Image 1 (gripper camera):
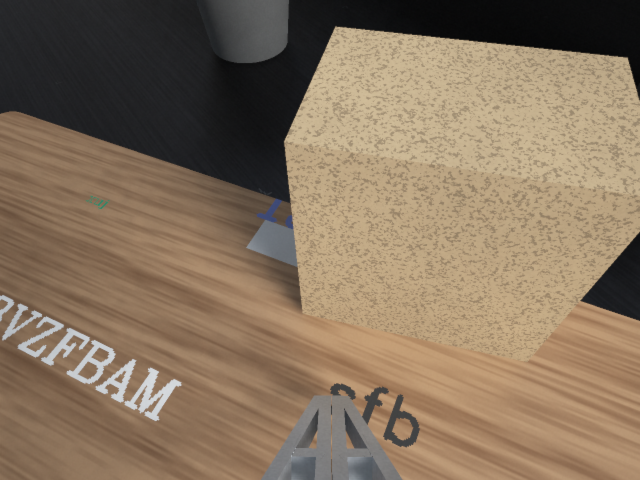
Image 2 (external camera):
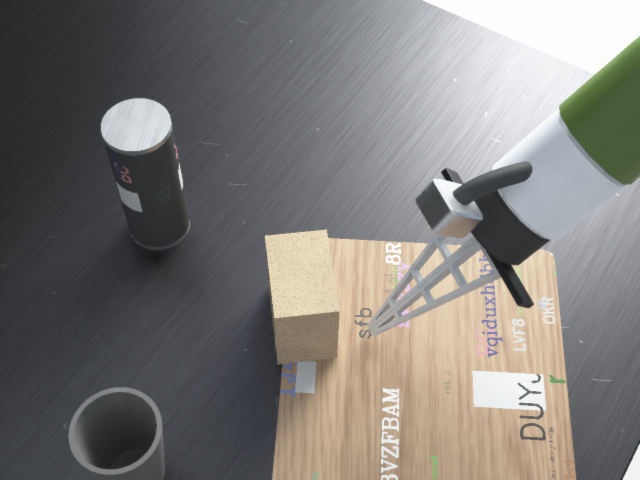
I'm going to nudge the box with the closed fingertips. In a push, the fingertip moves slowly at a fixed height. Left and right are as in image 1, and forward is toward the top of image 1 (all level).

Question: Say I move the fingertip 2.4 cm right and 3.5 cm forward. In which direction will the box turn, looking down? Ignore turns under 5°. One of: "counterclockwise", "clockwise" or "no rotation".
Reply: no rotation
